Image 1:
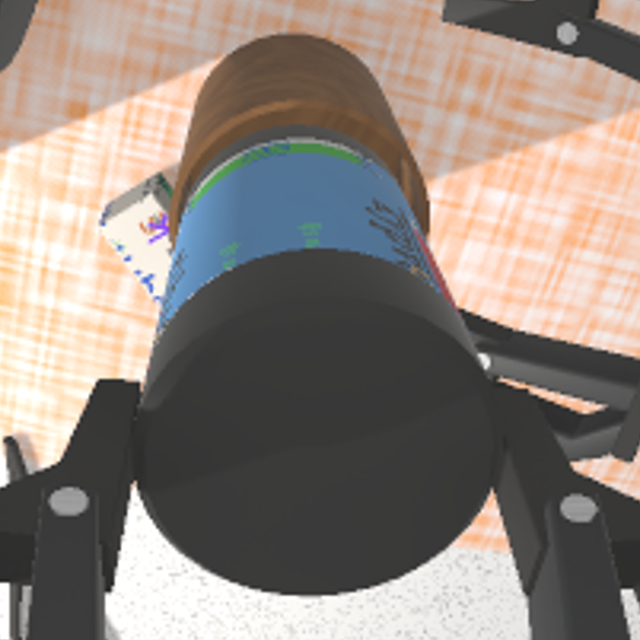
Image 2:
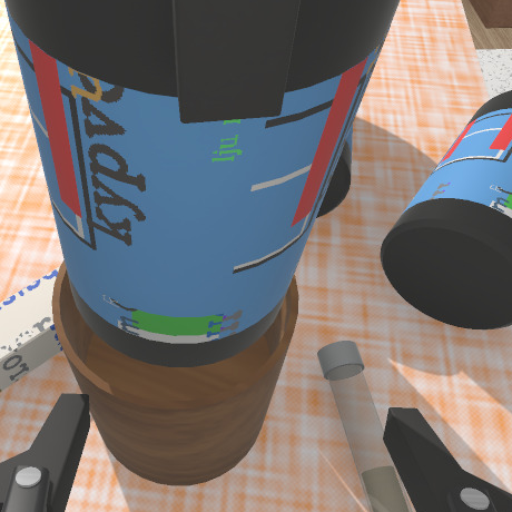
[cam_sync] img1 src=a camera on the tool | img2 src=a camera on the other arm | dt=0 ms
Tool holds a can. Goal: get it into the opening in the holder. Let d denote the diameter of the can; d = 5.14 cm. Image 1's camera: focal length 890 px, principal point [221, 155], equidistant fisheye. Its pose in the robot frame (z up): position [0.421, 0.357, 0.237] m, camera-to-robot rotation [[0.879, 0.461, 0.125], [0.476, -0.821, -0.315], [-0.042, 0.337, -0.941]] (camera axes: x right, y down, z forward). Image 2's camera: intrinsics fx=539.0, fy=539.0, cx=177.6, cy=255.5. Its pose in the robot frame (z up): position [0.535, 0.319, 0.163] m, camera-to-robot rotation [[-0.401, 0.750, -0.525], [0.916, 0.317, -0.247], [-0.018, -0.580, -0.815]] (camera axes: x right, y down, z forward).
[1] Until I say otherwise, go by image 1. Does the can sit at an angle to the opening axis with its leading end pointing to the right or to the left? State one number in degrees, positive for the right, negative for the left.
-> -1
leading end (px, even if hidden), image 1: [295, 232]
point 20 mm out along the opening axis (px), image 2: [172, 241]
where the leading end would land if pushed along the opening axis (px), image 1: [294, 222]
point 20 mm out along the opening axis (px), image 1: [304, 265]
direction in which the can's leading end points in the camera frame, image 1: [0.04, -0.28, 0.96]
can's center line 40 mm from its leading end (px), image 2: [187, 149]

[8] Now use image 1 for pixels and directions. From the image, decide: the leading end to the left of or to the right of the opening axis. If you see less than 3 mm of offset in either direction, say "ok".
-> ok
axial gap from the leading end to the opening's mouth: 5.6 mm
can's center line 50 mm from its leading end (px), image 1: [306, 337]
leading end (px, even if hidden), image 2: [178, 271]

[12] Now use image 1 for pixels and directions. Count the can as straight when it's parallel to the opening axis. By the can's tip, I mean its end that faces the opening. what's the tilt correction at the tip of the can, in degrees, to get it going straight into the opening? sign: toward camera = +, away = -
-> +3°

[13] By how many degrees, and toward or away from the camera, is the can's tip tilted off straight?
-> 3 degrees, away from the camera.
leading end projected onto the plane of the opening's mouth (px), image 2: [178, 284]

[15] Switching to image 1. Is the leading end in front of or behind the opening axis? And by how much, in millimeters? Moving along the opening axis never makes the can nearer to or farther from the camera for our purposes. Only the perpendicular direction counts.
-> in front, 1.2 mm

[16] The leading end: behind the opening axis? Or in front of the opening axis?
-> in front
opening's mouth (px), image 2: [174, 289]
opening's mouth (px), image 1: [300, 226]
